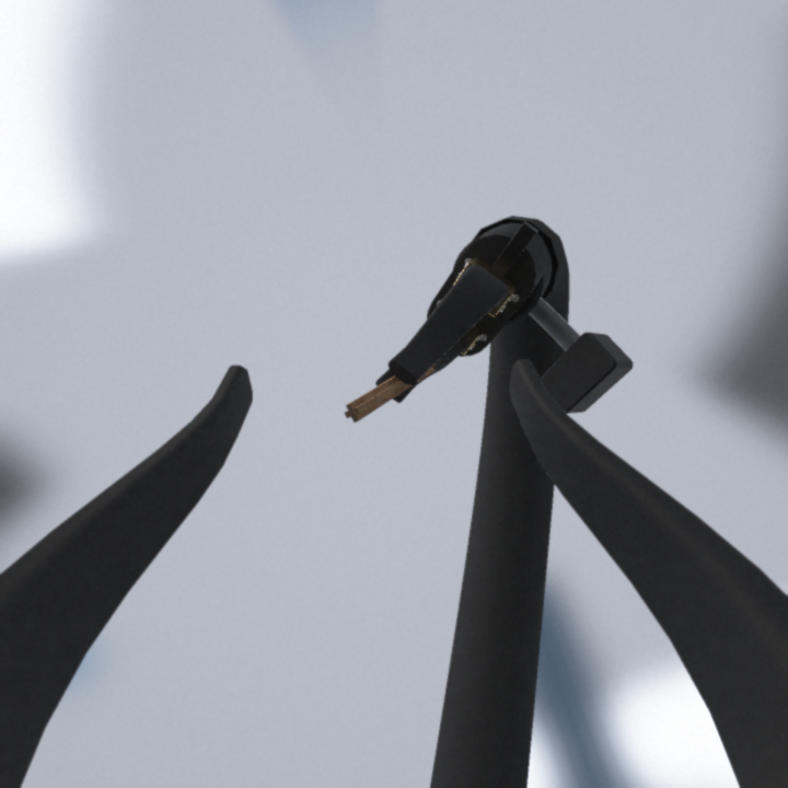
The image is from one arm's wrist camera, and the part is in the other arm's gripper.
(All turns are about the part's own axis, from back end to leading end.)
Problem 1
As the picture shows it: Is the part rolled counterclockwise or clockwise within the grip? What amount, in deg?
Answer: 27° clockwise
